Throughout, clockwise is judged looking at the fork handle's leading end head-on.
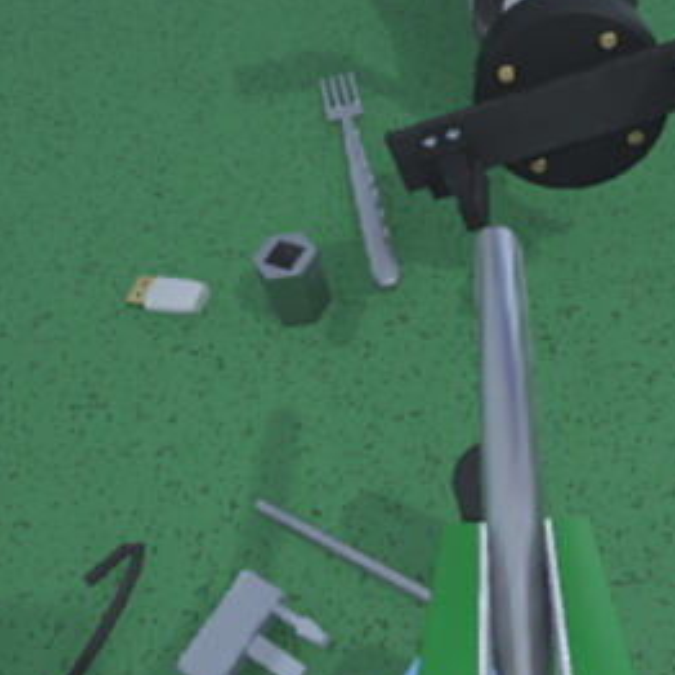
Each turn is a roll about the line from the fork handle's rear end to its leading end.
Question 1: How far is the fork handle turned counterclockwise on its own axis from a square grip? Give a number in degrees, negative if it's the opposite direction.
-15
